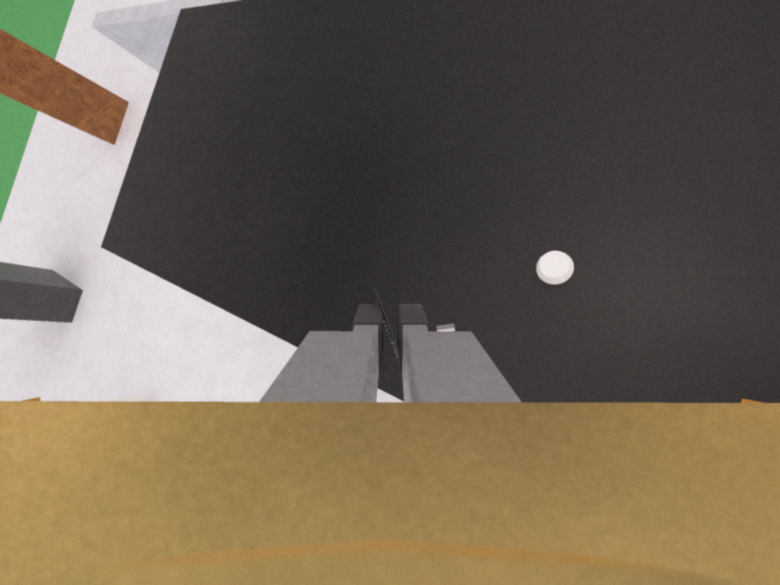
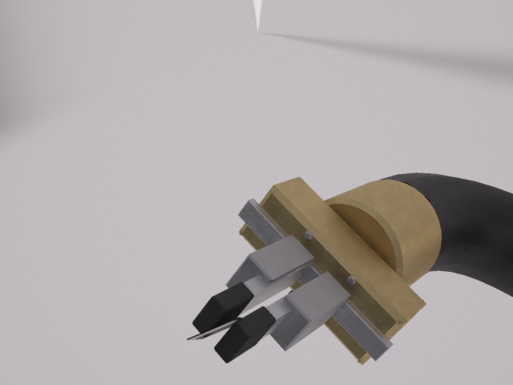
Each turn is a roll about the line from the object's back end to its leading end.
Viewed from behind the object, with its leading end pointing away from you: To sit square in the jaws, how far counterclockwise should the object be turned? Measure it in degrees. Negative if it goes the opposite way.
-21
